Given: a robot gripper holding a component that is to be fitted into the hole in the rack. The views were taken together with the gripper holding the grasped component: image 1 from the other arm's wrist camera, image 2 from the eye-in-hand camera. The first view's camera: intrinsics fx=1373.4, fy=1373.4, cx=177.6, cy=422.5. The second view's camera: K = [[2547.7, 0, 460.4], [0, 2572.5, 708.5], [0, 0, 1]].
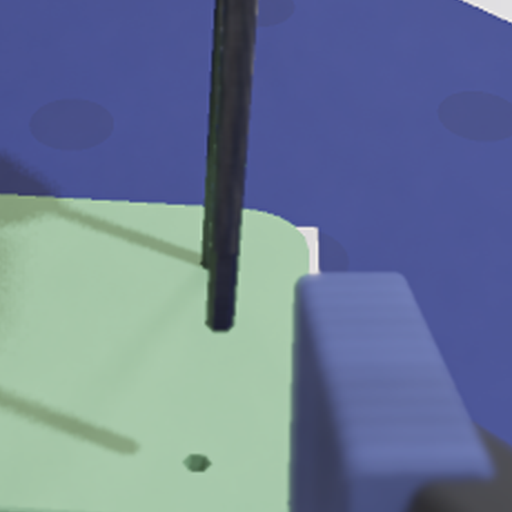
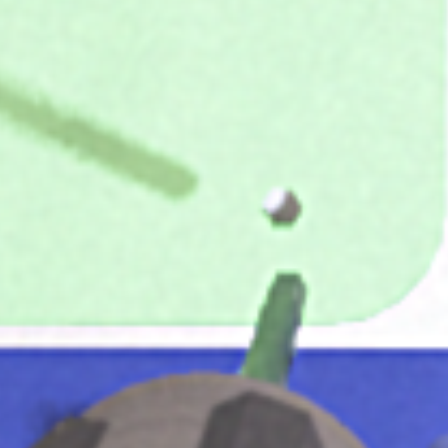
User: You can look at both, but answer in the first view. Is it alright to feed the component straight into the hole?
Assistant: No. Move the component 1.6 mm to the left and 2.6 mm away from the viewer. Then slide it straight in.
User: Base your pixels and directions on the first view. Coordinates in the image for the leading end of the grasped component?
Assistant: (219, 326)
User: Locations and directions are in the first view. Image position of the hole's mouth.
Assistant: (197, 463)
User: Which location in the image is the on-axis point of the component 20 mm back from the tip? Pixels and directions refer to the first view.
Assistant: (230, 158)
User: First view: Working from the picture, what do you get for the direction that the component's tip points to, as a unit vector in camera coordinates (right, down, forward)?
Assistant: [-0.03, 0.77, 0.63]
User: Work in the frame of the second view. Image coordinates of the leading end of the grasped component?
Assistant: (288, 288)
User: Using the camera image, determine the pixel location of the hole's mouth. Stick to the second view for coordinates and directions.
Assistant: (282, 208)
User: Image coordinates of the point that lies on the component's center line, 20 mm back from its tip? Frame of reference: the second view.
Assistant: (273, 343)
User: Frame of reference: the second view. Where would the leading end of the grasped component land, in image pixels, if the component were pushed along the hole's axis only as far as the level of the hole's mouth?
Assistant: (302, 239)
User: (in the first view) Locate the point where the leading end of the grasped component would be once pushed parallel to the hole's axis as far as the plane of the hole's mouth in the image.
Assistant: (209, 478)
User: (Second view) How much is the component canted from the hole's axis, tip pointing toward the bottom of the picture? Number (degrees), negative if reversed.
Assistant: 0
